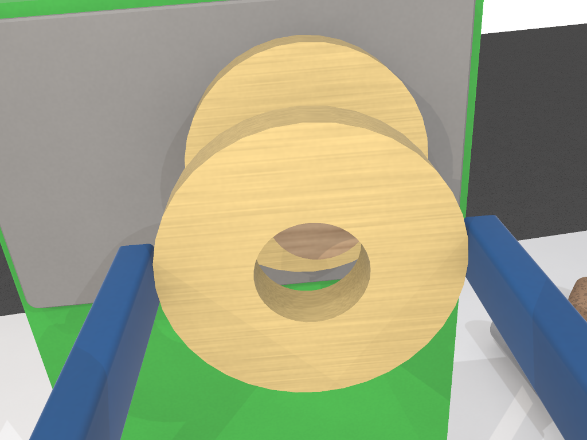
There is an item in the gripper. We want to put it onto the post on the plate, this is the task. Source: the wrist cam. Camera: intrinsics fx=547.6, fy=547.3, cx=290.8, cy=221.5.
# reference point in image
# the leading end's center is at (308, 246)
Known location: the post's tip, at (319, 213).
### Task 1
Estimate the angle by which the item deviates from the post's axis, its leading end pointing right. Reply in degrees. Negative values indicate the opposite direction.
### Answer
1

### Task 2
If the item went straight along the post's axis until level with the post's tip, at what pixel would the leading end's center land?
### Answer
(307, 244)

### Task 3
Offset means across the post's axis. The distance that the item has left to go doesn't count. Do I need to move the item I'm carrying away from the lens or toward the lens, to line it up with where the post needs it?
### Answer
I need to move it toward the lens.

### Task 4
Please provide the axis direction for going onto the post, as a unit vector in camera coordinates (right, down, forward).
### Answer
[-0.07, -0.45, 0.89]
